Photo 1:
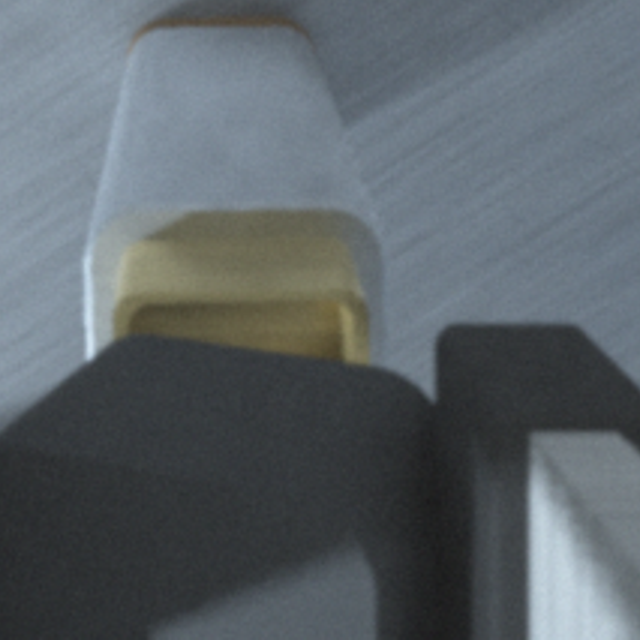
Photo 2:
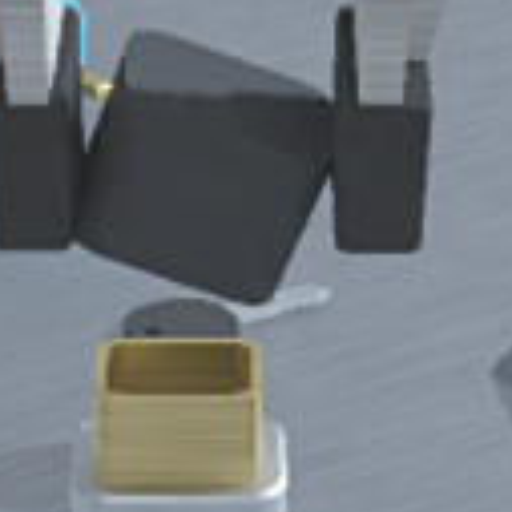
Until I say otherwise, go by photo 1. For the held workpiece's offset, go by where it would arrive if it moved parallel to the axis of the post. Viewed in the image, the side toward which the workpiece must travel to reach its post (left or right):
Left
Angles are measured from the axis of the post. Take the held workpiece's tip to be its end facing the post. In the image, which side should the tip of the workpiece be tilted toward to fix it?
Left
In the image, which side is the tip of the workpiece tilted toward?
Right
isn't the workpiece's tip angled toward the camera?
no
